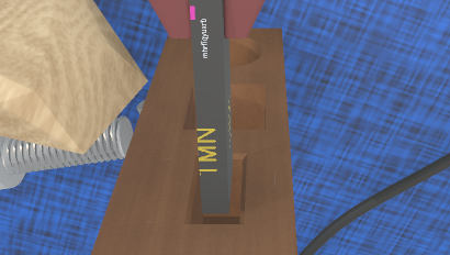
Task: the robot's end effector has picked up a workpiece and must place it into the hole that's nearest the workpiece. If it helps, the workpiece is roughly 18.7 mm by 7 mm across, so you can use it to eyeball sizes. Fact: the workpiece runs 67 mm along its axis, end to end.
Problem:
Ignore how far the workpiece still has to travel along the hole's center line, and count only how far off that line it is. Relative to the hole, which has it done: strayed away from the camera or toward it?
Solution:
toward
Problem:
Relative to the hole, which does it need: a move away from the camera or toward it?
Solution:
away
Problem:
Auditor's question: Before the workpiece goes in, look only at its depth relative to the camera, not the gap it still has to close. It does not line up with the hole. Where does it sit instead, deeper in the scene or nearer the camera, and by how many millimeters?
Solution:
Nearer the camera, 2.6 mm
